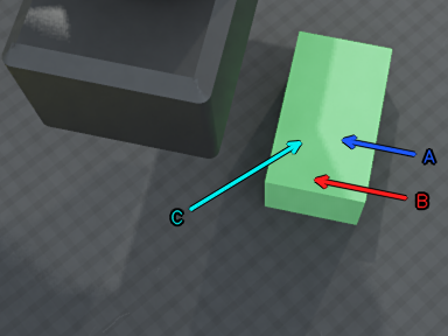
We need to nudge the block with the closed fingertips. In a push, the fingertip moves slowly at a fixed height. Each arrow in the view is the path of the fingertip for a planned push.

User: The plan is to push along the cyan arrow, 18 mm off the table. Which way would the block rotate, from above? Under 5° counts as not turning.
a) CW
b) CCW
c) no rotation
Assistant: b
